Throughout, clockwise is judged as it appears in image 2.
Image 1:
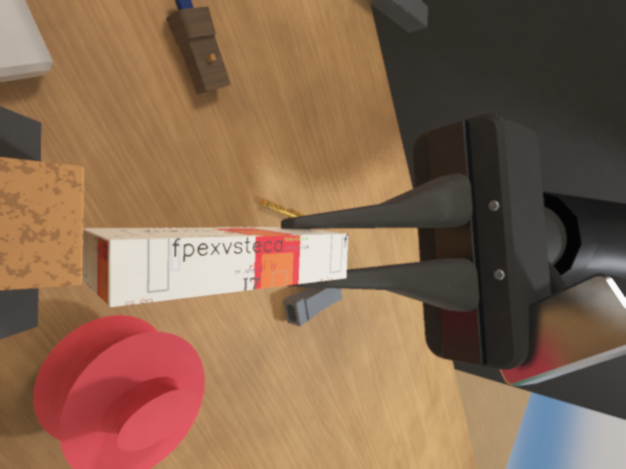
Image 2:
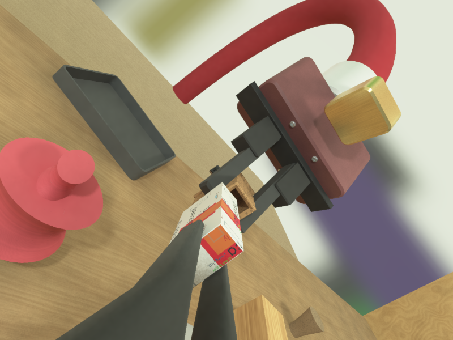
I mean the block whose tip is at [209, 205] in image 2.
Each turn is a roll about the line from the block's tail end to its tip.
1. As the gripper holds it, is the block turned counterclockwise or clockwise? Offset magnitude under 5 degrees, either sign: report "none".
counterclockwise
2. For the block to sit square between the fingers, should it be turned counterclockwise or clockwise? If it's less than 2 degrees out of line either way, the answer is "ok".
clockwise
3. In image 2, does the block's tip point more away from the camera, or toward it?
away
